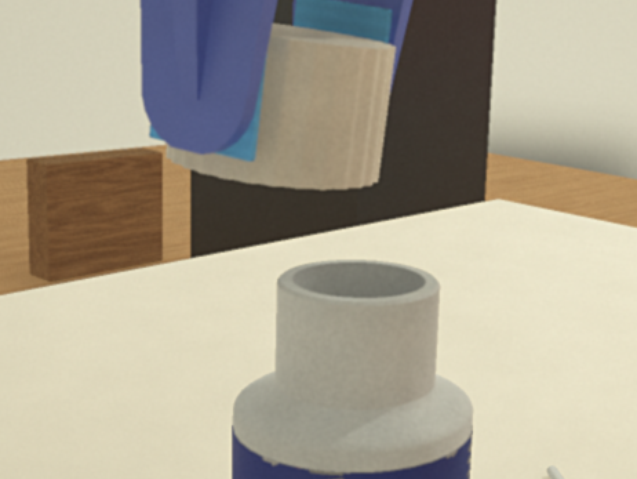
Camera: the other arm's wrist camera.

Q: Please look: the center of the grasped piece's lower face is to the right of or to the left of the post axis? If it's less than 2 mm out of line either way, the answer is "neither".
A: Left
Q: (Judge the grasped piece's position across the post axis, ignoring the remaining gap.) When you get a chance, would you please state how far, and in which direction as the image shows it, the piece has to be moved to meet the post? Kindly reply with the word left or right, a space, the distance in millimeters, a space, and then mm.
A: right 15 mm
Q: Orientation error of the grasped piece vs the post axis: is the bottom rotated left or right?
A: Left
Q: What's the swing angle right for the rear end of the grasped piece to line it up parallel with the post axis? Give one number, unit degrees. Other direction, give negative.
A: -5
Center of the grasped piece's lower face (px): [274, 165]
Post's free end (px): [359, 279]
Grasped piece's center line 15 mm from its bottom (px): [284, 77]
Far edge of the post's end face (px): [357, 259]
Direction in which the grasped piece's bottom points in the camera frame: [-0.15, 0.97, 0.19]
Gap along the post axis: 20 mm
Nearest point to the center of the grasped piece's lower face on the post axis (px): [363, 168]
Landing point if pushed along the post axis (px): [272, 278]
